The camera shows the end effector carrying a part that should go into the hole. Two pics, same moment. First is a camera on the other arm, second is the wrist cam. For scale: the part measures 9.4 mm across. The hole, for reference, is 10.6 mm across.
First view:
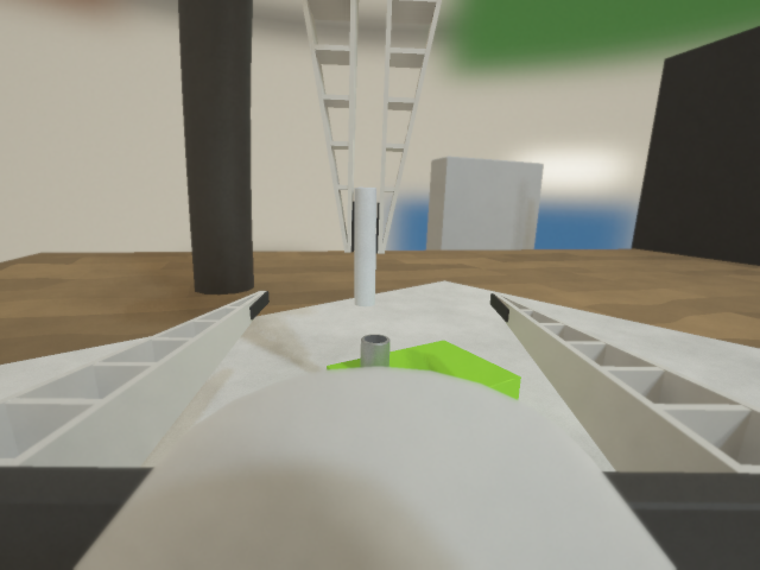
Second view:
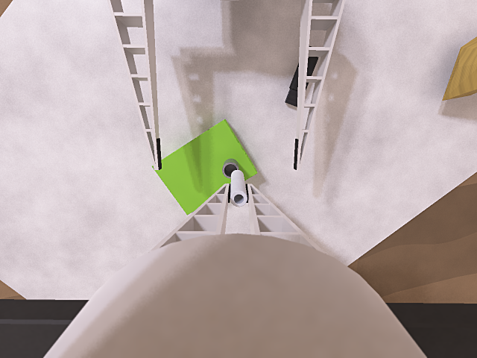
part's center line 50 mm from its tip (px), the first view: (365, 190)
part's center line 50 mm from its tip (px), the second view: (238, 198)
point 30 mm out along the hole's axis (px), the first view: (377, 275)
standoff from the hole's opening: 16.5 mm
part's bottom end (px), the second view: (237, 176)
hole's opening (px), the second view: (230, 170)
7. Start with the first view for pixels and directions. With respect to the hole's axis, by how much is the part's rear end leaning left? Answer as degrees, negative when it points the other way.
1
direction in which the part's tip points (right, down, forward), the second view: [-0.02, -0.26, 0.97]
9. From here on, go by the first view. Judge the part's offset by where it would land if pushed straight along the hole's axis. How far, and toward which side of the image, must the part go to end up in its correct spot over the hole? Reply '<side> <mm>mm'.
right 5.4mm
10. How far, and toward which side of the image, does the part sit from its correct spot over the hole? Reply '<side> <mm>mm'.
left 5.4mm
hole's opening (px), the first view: (375, 338)
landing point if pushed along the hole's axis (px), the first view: (363, 338)
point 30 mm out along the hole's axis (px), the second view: (229, 180)
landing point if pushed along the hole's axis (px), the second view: (237, 170)
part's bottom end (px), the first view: (364, 303)
